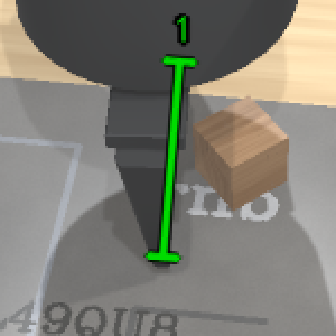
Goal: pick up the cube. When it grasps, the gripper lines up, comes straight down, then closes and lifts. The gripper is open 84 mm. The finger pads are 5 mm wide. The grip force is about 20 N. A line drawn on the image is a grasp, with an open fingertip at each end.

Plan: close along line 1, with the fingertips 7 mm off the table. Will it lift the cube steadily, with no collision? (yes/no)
no
